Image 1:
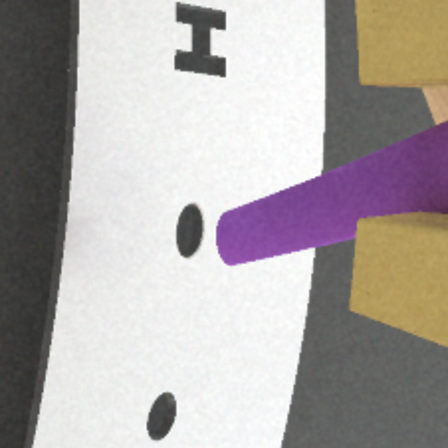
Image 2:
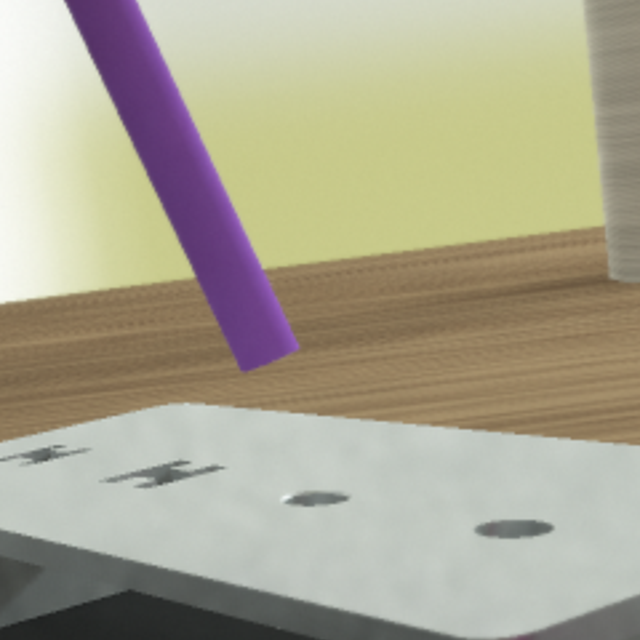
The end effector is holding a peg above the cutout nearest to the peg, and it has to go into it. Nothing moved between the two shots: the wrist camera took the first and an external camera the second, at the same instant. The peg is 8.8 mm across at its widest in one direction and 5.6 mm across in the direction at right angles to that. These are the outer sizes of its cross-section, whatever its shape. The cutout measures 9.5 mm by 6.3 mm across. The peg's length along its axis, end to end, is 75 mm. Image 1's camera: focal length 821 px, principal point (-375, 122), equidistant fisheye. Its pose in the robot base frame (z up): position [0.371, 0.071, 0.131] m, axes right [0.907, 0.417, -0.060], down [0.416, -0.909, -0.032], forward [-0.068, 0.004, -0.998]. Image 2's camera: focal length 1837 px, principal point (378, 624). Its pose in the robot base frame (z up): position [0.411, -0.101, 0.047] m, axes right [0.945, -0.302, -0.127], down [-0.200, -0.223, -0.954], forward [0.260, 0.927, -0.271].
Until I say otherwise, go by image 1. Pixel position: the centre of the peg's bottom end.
(230, 238)
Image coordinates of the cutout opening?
(190, 230)
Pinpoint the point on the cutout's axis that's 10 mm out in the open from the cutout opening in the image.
(223, 235)
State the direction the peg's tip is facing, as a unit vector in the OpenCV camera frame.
[0.27, 0.24, 0.93]
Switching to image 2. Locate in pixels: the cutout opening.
(316, 497)
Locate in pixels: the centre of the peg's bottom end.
(270, 359)
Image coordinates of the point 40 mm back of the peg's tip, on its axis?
(104, 9)
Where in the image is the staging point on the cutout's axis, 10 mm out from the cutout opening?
(303, 410)
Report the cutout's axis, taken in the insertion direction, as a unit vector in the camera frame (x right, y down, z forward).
[0.13, 0.95, 0.27]
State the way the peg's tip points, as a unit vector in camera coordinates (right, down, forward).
[0.42, 0.88, 0.23]
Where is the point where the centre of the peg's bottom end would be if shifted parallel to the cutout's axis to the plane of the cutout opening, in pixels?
(291, 504)
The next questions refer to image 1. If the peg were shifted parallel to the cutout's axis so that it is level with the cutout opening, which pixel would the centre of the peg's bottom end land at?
(176, 229)
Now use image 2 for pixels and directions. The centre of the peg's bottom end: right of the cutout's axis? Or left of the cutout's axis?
left
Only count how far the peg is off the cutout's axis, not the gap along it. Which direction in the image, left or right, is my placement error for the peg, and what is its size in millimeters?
Left, 2.9 mm
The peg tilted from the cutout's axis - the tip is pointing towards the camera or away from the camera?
towards
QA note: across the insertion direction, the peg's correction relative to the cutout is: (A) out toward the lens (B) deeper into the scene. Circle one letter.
B
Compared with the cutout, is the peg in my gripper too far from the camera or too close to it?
It's too close to the camera.
